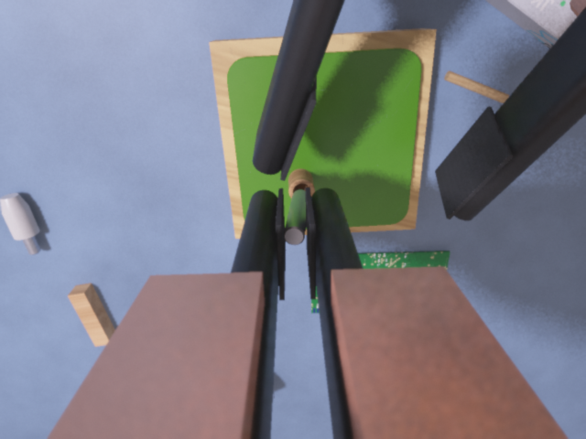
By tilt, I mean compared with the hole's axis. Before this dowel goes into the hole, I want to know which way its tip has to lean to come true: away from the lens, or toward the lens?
Toward the lens
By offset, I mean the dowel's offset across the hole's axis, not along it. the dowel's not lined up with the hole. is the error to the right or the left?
to the left
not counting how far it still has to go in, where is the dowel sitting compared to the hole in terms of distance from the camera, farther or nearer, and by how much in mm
nearer, 1 mm
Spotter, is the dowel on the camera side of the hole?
Yes
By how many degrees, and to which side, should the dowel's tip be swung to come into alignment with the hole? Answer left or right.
5.9 degrees, left
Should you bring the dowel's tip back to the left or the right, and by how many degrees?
The left, 5.9°
